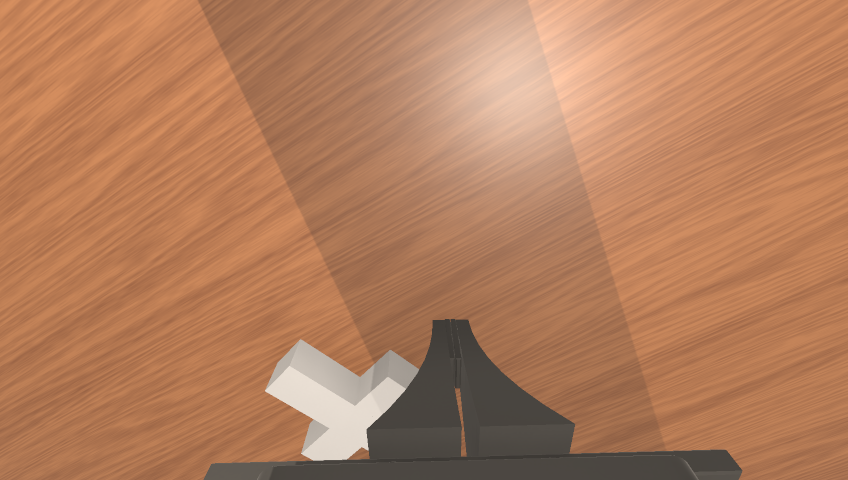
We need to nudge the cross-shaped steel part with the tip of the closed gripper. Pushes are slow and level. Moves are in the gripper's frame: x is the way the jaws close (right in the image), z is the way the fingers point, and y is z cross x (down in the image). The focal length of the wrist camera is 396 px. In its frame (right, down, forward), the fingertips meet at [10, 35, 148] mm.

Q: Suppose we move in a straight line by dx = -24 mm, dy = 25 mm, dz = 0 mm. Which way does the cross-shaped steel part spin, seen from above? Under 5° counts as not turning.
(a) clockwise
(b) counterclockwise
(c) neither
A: c

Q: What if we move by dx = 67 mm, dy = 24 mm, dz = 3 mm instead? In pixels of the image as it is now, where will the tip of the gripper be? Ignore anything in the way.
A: [613, 372]
